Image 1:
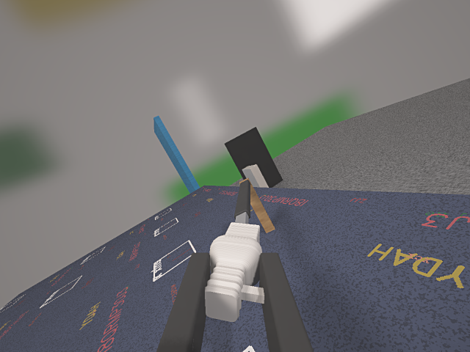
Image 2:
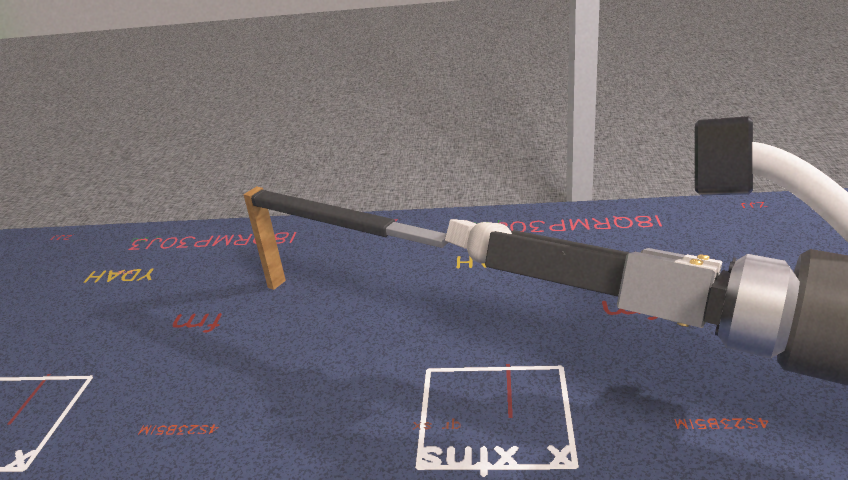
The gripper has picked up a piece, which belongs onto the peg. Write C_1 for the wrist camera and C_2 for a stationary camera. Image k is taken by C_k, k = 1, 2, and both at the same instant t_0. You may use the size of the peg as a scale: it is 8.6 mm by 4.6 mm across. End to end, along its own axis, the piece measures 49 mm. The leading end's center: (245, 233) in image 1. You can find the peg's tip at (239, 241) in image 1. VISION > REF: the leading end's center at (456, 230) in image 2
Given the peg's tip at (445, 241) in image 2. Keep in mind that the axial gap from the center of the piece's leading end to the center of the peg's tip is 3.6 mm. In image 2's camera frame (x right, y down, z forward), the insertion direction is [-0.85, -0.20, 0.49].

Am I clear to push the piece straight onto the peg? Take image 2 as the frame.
No. Swing the piece's rear end 6° toward the top of the picture and 8° to the far side, pivoting on its leading end. Twist it 28° counterclockwise, as seen from its rear end. Move the piece 7.0 mm toward the bottom of the picture and 2.3 mm to the near side. Then guide it straight on.
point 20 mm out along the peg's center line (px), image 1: (238, 260)
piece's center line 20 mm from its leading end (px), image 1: (237, 255)
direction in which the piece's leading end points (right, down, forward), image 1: [0.23, -0.28, 0.93]
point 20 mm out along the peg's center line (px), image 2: (477, 248)
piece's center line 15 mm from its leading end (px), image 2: (477, 238)
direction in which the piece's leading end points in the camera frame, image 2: [-0.74, -0.29, 0.61]
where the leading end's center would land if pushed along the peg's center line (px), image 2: (450, 229)
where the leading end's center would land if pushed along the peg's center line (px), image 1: (245, 230)

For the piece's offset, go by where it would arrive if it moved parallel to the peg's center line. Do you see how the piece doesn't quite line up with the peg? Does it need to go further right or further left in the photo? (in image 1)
It needs to go further left.
